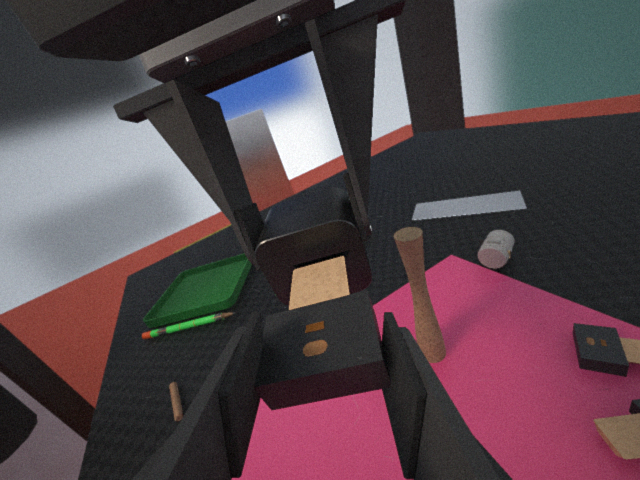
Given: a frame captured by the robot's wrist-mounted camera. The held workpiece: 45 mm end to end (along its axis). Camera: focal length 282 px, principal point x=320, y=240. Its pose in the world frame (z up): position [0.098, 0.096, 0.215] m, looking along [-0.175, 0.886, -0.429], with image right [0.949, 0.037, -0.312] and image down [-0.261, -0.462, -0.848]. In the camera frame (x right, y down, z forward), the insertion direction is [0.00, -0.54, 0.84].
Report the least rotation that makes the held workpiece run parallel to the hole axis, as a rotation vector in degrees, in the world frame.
[0, 0, -1]
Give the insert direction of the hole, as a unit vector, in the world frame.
[-0.01, 1.00, 0.09]
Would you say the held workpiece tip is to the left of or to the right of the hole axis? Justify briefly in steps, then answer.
Tip at x=320, y=267, hole at x=323, y=265
Gap along the axis ≈ 6.7 mm
Pushed straight in, it lands at x=320, y=257
Its miss has a component of 2.8 px left
Scale that way ≈ 2.53 px/mm
Offset = 2.8 / 2.53 = 1.1 mm
Final answer: left
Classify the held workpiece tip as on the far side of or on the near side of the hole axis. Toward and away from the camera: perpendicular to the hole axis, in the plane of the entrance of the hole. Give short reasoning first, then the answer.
Tip at x=320, y=267, hole at x=323, y=265
Gap along the axis ≈ 6.7 mm
Pushed straight in, it lands at x=320, y=257
Its miss has a component of 7.8 px to the near side
Scale that way ≈ 2.03 px/mm
Offset = 7.8 / 2.03 = 3.8 mm
Final answer: near side
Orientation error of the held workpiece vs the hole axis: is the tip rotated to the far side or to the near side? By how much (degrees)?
0°
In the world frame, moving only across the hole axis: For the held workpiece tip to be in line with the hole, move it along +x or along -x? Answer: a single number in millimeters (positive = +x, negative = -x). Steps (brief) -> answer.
Move right ≈ 1.1 mm, along [0.95, 0.03, -0.30]
Move to the far side ≈ 3.9 mm, along [-0.30, 0.09, -0.95]
x: 1.1 × 0.95 + 3.9 × -0.3 = -0.1 mm
Final answer: -0.1
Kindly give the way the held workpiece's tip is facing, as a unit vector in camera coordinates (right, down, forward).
[-0.01, -0.53, 0.85]
